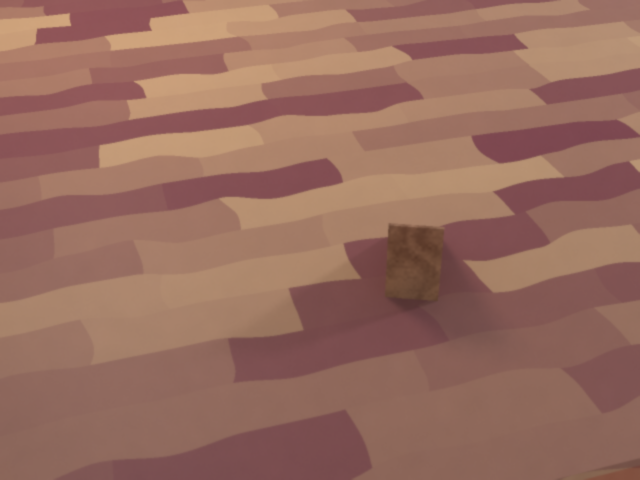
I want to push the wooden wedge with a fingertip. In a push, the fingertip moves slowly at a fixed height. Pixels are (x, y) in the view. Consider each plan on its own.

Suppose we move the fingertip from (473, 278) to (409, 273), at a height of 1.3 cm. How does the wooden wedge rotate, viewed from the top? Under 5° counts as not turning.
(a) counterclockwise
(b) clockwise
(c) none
b

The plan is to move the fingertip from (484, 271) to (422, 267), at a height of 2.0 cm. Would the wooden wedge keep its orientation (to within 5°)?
No.

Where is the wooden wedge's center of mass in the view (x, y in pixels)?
(414, 252)
